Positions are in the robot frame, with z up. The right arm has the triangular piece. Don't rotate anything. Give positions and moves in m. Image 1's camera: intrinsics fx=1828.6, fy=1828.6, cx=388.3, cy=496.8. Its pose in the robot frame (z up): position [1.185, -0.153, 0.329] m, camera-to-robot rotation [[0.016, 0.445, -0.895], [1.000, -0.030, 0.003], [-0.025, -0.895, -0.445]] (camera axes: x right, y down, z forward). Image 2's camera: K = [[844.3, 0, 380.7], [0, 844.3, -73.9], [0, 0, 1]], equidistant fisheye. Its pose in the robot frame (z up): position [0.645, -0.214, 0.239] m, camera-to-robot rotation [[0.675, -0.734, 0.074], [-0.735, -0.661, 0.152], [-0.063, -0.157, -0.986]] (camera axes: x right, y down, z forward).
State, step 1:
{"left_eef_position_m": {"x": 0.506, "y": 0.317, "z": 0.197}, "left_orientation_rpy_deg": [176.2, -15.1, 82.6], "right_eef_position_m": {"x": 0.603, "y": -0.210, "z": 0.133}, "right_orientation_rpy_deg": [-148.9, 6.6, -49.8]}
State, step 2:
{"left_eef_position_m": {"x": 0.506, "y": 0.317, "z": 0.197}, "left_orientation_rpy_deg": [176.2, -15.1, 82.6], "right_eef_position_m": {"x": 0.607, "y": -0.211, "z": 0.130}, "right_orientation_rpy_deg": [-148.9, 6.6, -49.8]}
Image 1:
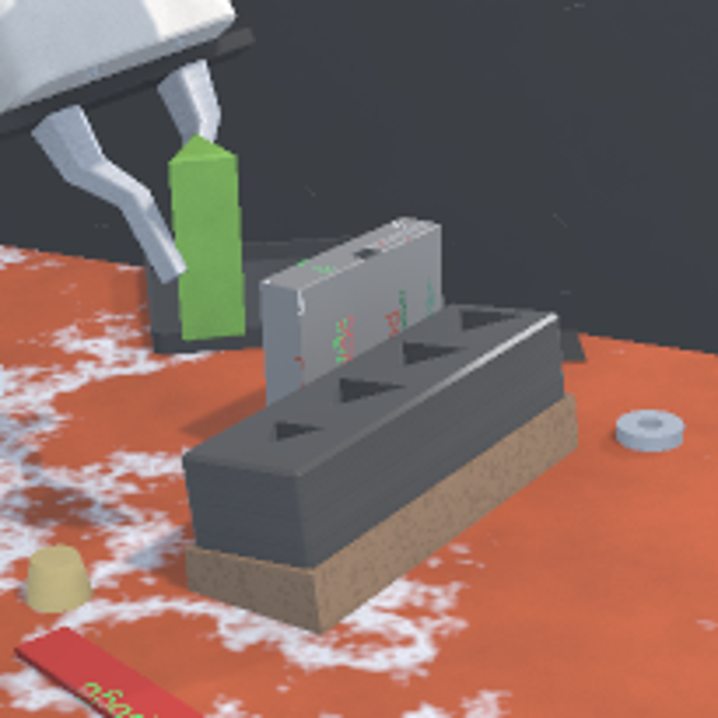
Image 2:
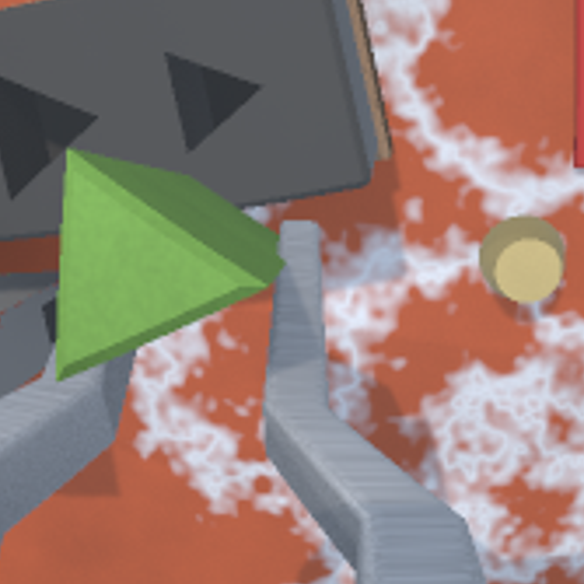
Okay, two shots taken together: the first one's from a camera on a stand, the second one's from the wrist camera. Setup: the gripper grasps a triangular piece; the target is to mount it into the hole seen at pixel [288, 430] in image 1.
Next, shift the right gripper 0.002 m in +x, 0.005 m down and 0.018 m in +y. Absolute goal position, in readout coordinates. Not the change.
{"x": 0.609, "y": -0.193, "z": 0.125}
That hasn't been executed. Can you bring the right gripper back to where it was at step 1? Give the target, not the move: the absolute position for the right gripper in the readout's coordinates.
{"x": 0.603, "y": -0.210, "z": 0.133}
